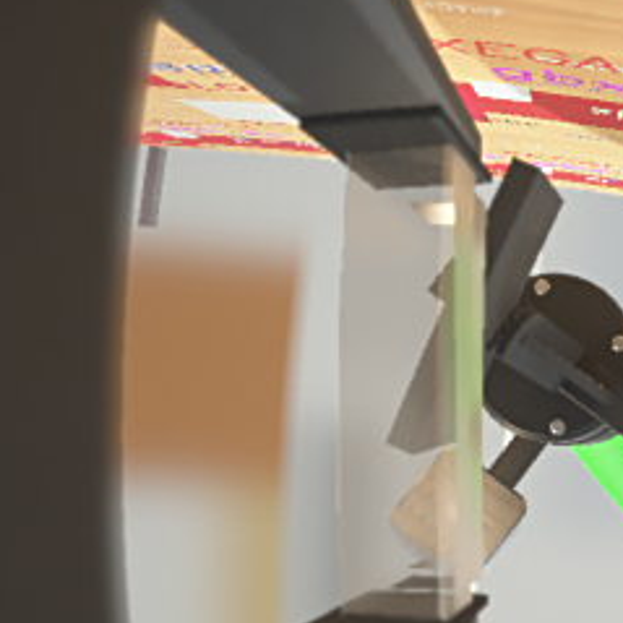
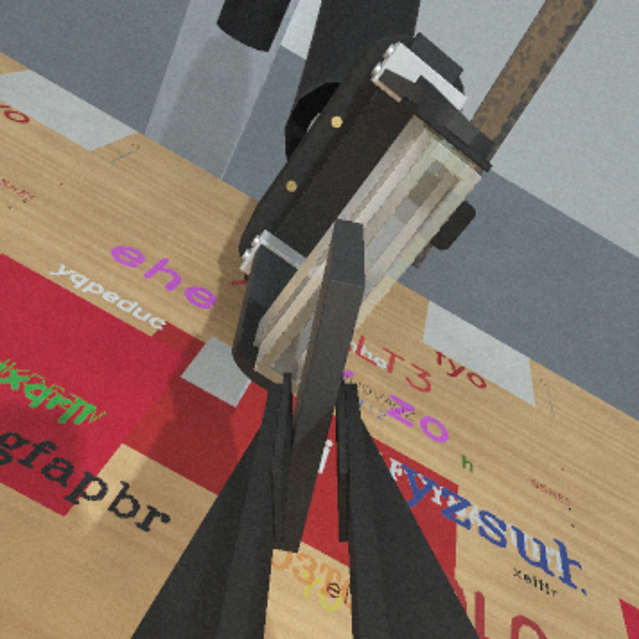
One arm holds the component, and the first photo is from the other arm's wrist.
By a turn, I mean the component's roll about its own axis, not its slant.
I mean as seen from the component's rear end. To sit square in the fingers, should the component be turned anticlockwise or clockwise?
Anticlockwise

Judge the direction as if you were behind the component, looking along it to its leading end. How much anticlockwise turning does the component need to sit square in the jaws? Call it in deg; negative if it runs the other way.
11.7
